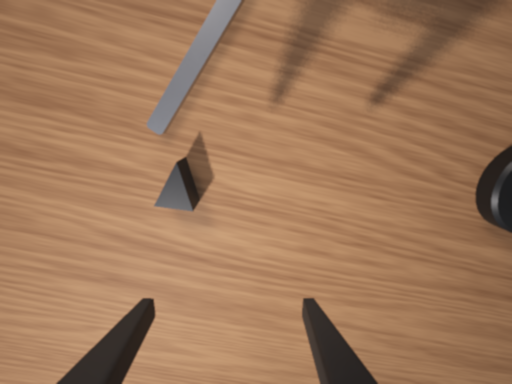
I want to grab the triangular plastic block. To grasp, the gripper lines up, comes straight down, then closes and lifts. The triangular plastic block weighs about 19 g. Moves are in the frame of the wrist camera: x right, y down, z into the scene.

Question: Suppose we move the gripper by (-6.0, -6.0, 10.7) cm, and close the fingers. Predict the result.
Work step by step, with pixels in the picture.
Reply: Open fingertips: (136, 187) and (214, 187)
Their height above the table: 1.0 cm
Way in: clear.
The fingers overlap it by 2.1 cm from their tips.
Width at the pads: 2.6 cm
Once gripped, the pads press on it about 20° from head-on.
Weight: about 19 g
Center of mass: (179, 188), 0.1 cm horizontally from the middle of where it's gripped
The pads can hold that.
Answer: It's held firmly, and lifts cleanly.

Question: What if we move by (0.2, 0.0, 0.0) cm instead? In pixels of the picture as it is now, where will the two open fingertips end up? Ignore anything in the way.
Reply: (158, 307) and (305, 306)

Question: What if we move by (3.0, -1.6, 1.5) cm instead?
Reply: (221, 264) and (352, 264)

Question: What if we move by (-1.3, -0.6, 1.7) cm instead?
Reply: (143, 282) and (272, 281)

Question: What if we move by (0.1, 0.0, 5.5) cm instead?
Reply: (188, 270) and (289, 270)
